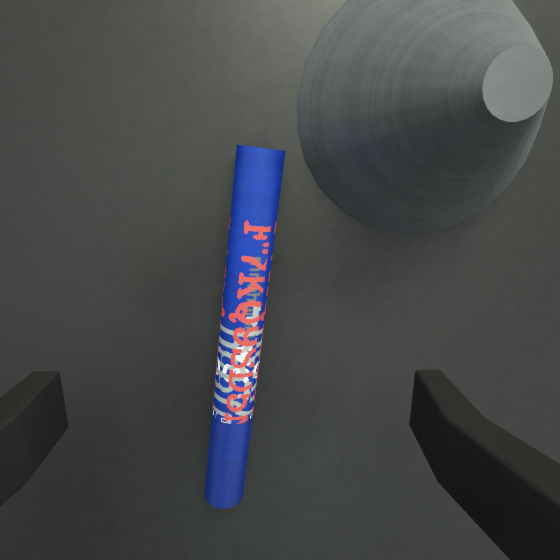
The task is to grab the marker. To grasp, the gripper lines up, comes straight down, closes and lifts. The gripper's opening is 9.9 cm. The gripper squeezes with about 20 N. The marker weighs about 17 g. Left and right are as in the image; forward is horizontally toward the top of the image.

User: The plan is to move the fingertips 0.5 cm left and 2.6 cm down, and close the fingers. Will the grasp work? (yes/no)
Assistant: no
